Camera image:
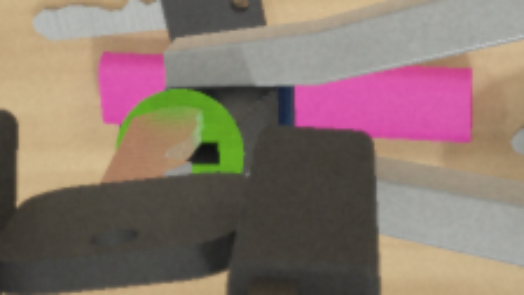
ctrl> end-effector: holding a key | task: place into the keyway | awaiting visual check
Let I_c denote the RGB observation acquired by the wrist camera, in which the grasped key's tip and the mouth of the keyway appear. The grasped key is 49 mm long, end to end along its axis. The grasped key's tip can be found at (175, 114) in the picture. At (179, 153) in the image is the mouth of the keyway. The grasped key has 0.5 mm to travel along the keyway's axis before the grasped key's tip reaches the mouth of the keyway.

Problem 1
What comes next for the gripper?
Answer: Tilt the key's tail end 5 degrees left and 6 degrees up in the image, pivoting on its tip. Twist it 5 degrees clockwise, as seen from its tail end. Shift the key 4.3 mm down in the image. Then push it straight in.

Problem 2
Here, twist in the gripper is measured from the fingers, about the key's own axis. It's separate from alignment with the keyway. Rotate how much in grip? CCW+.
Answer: -10°

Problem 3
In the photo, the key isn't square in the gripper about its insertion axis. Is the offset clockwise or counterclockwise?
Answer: Counterclockwise

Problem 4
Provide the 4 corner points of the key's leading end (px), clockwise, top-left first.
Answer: (162, 107), (185, 105), (187, 122), (165, 124)

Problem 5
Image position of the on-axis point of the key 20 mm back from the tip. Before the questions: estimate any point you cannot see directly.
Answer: (153, 166)

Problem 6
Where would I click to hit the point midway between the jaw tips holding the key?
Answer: (135, 204)

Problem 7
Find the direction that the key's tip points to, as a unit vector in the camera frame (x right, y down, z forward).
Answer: [0.03, -0.18, 0.98]

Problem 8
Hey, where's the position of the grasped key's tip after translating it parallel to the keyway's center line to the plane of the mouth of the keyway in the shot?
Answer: (176, 114)
